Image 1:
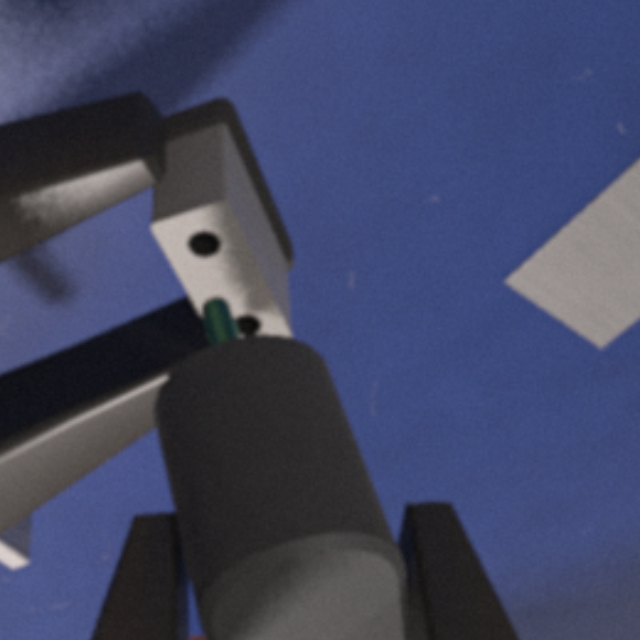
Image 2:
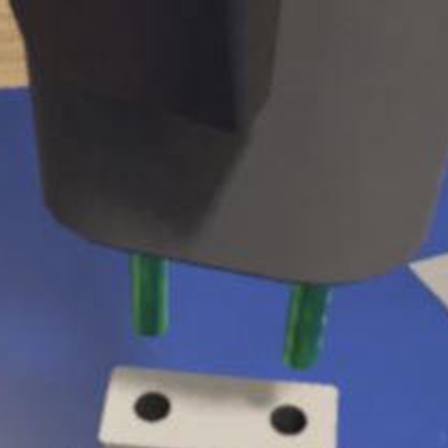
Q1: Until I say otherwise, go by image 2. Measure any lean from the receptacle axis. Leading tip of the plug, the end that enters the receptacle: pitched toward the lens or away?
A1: Toward the lens

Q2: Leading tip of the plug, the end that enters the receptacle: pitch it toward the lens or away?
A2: Away

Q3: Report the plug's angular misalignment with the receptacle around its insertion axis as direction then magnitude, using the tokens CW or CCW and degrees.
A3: CW 11

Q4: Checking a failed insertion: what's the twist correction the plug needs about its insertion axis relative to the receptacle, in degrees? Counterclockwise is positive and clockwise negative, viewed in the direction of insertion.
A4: 11°

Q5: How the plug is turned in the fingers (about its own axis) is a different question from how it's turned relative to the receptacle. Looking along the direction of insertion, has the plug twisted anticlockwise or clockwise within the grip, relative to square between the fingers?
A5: anticlockwise

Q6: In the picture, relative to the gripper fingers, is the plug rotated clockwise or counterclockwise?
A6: It's rotated counterclockwise.

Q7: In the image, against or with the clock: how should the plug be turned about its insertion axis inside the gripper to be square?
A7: with the clock
